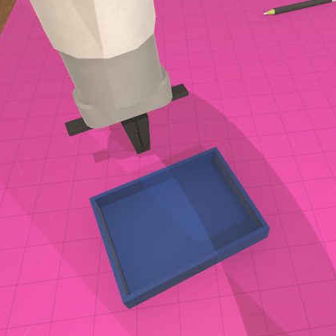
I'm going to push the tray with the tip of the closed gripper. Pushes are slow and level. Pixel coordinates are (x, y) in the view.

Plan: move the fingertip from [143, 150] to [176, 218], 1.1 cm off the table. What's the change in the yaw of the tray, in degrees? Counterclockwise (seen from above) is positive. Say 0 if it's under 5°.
0
